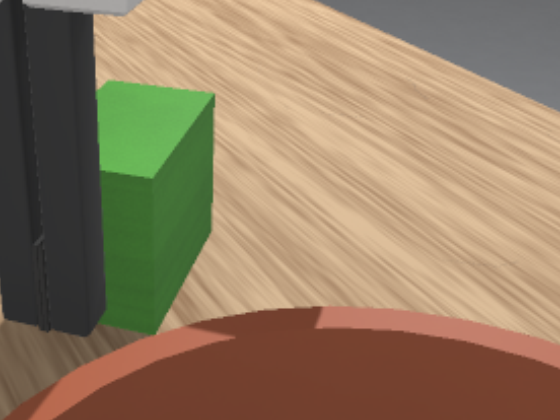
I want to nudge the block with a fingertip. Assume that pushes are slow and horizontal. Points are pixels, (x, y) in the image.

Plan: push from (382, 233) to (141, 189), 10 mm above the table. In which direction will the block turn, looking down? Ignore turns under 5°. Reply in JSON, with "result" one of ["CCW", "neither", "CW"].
{"result": "CCW"}
